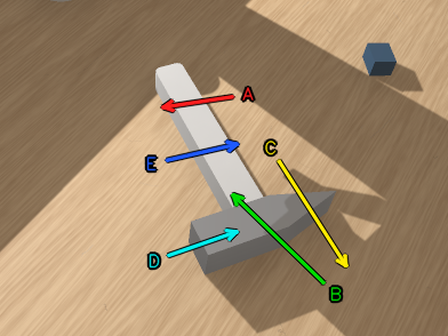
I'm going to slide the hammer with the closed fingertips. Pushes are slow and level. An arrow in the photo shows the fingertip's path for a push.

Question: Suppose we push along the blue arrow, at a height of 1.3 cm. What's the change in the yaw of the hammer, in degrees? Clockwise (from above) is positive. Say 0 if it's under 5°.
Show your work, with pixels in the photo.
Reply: The push goes from (167, 160) to (236, 144).
In the photo, it goes mostly right.
The center of mass is at (248, 219).
The push's line passes above the center of mass.
Pushing right, above the center of mass, turns it clockwise.
Answer: 28
